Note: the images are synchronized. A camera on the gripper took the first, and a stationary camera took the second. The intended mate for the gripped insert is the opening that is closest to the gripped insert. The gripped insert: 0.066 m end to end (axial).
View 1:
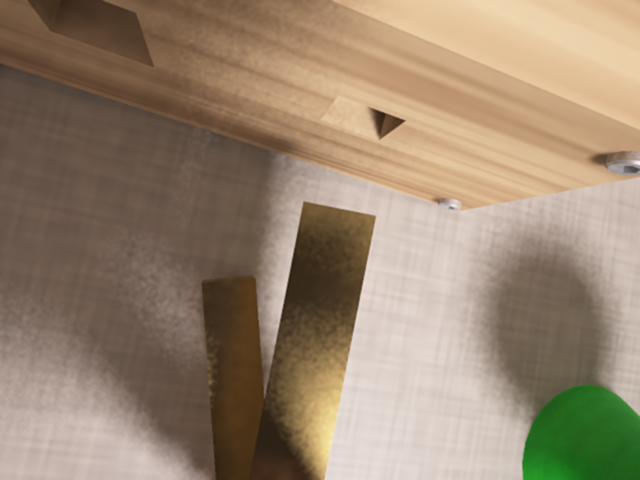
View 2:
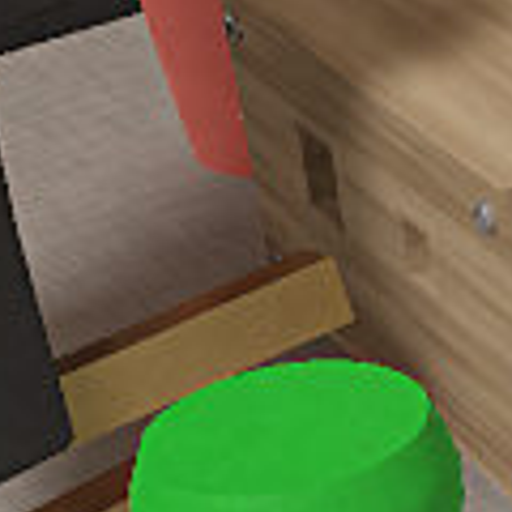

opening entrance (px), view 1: x=360, y=120
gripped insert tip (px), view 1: x=337, y=210
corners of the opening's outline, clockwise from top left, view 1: x=338, y=95, x=406, y=120, x=378, y=140, x=320, y=119
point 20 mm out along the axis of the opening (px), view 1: x=325, y=258
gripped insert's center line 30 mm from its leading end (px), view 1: x=295, y=425
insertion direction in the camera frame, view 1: [0.25, -0.96, 0.10]
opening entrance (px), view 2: x=418, y=255
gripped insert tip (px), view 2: x=329, y=283
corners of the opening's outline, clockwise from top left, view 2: x=399, y=212, x=427, y=234, x=437, y=298, x=410, y=275
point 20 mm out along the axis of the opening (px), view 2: x=283, y=297
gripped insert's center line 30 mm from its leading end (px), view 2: x=132, y=372
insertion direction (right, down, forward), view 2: [0.88, -0.30, 0.37]
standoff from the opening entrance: 13.2 mm
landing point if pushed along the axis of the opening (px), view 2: x=418, y=256
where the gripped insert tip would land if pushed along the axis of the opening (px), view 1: x=360, y=120
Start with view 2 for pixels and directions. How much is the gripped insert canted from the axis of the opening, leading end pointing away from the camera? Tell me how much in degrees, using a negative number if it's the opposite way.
2
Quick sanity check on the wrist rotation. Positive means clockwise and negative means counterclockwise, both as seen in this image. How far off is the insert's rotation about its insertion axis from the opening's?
-11°
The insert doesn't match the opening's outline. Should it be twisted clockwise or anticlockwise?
clockwise
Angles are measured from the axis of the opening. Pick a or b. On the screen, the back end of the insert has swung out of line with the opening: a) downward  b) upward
a
